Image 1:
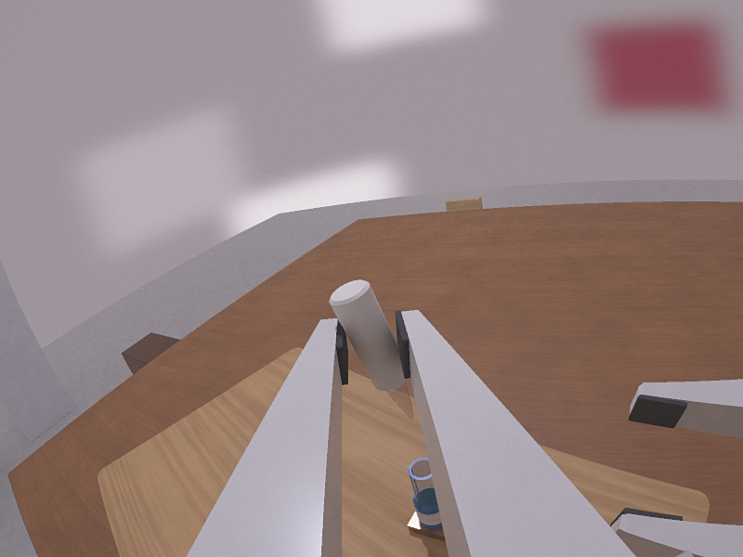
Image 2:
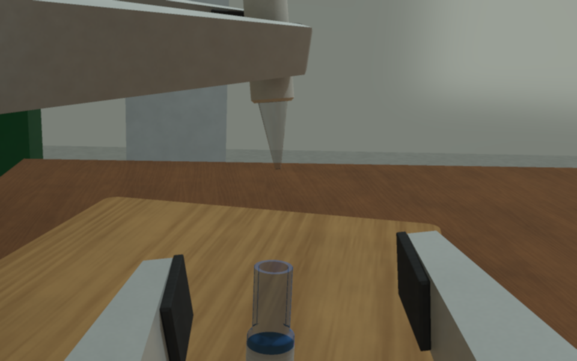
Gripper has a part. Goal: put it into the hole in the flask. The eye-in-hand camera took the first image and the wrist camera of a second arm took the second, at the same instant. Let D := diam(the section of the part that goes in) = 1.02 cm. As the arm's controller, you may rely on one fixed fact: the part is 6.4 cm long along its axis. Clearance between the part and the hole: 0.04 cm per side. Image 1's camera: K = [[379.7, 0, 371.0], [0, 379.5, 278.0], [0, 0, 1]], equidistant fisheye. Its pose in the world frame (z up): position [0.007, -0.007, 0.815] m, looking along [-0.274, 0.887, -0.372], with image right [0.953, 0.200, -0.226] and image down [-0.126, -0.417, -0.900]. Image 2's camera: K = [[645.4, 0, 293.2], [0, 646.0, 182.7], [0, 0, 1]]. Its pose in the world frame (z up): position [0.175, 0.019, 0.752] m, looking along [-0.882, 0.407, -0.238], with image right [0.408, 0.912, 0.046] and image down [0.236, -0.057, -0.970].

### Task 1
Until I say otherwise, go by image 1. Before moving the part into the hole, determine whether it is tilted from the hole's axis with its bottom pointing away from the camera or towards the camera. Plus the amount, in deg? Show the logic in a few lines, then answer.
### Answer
Bottom at (412, 417)
50 mm back along its center line: (364, 324)
If it were straight, that would be at (387, 315)
The difference has a component of 0.8 px towards the camera
At about 1.35 px/mm, that's 0.8 / 1.35 = 0.6 mm
Its top leans asin(0.6 / 50) = 1° that way, so its bottom points away from the camera
So: Away, 1 deg
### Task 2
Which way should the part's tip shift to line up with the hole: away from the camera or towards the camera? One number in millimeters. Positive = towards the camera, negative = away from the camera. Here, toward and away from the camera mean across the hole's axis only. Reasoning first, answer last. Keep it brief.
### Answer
Image 1: bottom at (412, 417), hole at (422, 468)
Image 2: bottom at (277, 168), hole at (273, 266)
Let g be the gap along the axis, d the offset away from image 1's camera, and s the offset to the right in image 1
s ≈ 0.8 mm
In image 1 it looks 22.3 mm out along the axis: 0.62 g + 0.78 d = 22.3
In image 2 it looks 33.6 mm out along the axis: 0.93 g + 0.23 d - 0.28 s = 33.6
Solving: g = 36.5 mm, d = -0.4 mm
So: -0.4
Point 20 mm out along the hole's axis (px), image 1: (416, 442)
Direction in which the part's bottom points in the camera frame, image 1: [0.39, 0.84, 0.37]
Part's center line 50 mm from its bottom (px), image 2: (266, 21)
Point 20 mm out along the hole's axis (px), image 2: (275, 213)
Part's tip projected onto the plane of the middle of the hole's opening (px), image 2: (273, 267)
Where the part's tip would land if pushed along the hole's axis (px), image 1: (424, 468)
